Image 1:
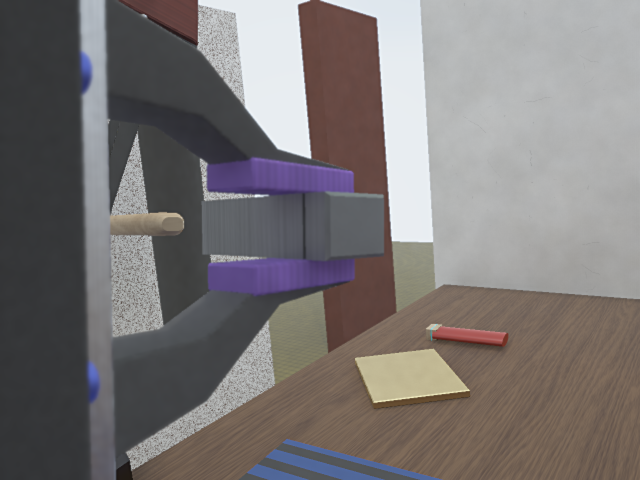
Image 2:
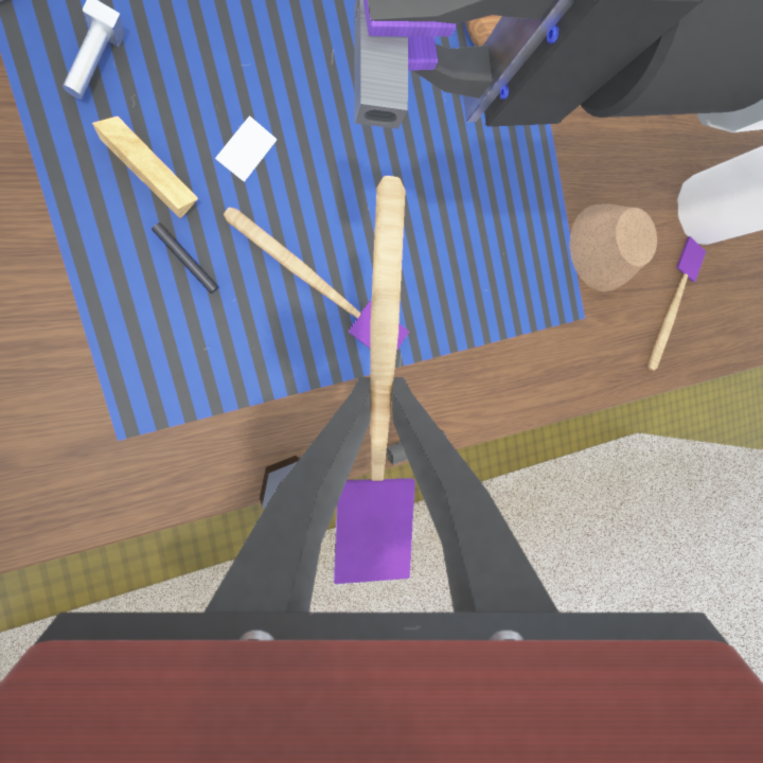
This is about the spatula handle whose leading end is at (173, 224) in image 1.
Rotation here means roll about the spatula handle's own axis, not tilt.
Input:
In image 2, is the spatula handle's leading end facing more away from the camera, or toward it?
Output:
away

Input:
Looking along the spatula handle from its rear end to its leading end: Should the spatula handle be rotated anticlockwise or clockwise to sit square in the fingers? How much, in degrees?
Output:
anticlockwise, 13.5°

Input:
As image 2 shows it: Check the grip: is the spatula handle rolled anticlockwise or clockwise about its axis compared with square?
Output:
clockwise

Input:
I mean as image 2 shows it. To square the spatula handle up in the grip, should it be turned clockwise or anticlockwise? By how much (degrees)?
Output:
anticlockwise, 13.5°

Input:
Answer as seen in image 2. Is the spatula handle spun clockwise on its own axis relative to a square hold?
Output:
yes
